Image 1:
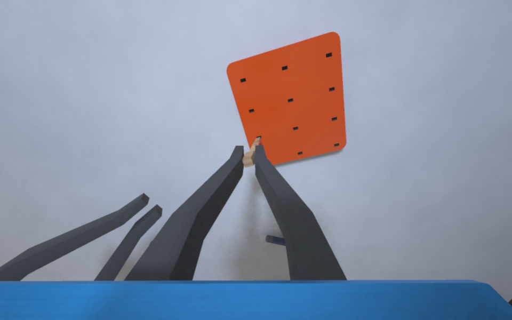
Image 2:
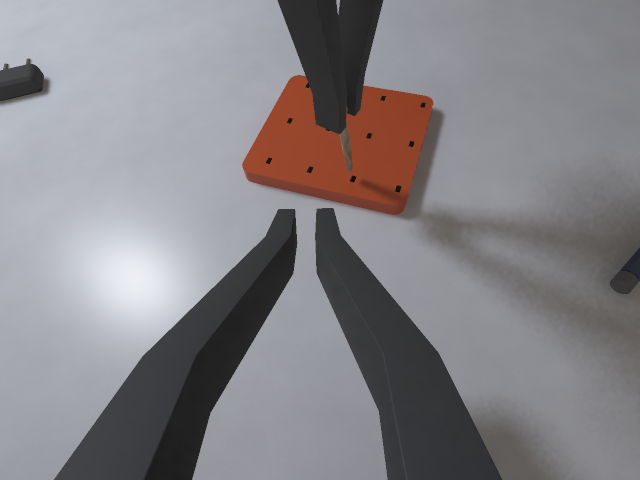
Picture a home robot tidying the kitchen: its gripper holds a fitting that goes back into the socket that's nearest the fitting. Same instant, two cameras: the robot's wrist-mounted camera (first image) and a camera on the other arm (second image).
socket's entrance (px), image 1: (258, 137)
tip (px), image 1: (258, 138)
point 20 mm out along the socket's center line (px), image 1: (258, 144)
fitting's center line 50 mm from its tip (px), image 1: (250, 156)
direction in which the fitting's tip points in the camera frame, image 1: [0.13, -0.38, 0.92]
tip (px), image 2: (350, 169)
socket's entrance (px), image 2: (353, 179)
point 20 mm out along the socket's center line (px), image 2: (353, 157)
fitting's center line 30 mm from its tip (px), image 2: (344, 136)
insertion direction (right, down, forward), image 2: [0.06, 0.52, 0.85]
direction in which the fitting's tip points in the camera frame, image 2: [0.17, 0.46, 0.87]
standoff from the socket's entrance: 9 mm
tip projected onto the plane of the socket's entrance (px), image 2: (350, 178)
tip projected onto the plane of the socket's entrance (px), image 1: (258, 135)

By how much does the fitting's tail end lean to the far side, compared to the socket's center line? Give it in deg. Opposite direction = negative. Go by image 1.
-4

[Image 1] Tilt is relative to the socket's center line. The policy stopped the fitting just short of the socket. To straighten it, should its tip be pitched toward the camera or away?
Its tip should be pitched toward the camera.

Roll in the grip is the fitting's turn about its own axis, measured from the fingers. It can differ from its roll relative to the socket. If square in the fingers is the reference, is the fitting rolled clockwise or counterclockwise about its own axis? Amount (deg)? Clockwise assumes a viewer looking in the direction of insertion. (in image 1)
Can't tell exactly from this view: probably between 3 deg clockwise and 35 deg counterclockwise. I'd look again from closer, or from another side.

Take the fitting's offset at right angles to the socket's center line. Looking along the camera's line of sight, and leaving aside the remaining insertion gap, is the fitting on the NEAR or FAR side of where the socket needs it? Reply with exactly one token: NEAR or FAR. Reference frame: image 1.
NEAR

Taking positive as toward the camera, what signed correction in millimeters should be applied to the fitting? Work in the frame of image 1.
-2 mm

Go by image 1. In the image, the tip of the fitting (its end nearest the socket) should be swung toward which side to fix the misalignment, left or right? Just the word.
left

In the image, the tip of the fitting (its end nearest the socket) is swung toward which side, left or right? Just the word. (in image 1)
right

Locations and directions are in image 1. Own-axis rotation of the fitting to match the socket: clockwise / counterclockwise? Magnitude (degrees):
Hard to tell from this view: somewhere between 30 deg clockwise and 8 deg counterclockwise. A closer look or another angle would help.
